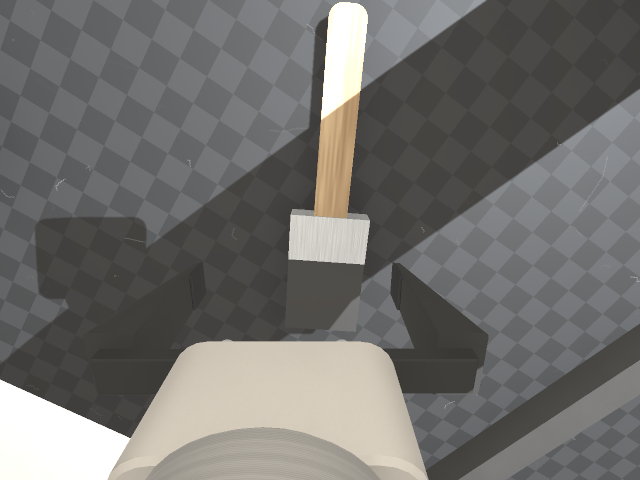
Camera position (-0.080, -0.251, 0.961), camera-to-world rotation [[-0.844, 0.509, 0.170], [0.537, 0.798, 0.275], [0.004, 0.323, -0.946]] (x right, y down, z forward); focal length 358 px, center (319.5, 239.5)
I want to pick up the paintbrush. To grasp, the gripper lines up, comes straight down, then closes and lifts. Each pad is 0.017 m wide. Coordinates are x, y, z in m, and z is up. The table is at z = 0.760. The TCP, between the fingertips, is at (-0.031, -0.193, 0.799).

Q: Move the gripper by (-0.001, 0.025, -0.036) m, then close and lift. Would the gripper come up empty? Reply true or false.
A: false

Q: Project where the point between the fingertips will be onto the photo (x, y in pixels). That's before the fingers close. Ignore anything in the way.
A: (325, 283)

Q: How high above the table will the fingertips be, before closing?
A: 0.004 m

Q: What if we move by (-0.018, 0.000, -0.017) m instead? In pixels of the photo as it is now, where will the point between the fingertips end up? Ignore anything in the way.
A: (328, 247)

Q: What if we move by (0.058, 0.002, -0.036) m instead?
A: (225, 302)

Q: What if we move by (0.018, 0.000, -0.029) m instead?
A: (275, 272)

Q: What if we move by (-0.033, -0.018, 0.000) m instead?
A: (335, 213)

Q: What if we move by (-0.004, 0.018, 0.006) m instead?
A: (325, 308)

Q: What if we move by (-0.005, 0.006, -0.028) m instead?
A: (314, 260)
